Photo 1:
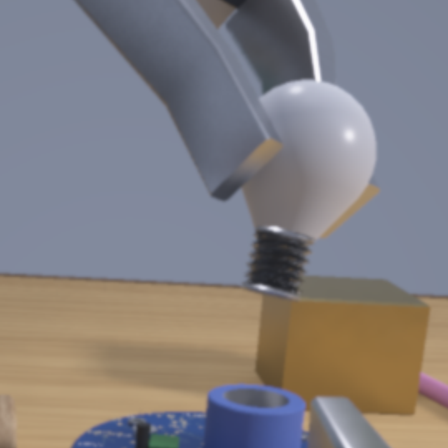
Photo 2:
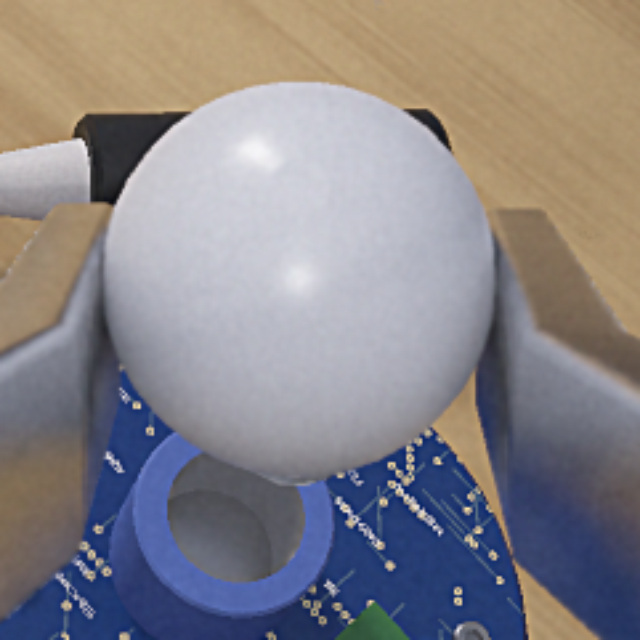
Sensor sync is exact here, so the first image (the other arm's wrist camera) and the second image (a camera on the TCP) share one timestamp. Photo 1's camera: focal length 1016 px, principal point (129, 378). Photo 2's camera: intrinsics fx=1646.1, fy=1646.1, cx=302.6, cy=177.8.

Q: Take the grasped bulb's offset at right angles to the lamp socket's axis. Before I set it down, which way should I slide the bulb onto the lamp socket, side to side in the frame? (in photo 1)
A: Left
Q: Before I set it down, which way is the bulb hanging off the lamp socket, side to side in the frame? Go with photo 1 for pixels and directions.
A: Right
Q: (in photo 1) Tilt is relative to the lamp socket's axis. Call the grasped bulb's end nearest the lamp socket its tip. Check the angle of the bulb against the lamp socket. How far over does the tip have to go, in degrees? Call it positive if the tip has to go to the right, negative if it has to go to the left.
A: +8°
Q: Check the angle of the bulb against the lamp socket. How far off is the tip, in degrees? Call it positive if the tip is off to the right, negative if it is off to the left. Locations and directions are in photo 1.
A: -8°
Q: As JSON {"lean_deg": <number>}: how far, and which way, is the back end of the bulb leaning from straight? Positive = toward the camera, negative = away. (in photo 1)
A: {"lean_deg": -14}
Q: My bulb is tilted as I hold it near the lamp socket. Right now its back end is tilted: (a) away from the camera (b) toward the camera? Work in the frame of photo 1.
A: a
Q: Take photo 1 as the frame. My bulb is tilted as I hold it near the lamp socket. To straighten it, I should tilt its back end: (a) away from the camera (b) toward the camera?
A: b
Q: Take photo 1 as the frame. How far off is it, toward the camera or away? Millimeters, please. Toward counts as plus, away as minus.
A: +0.7 mm
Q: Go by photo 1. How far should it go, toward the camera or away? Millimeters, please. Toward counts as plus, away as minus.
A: -0.7 mm
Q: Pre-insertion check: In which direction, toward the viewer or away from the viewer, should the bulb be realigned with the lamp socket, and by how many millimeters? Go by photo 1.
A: Away from the viewer, 0.7 mm
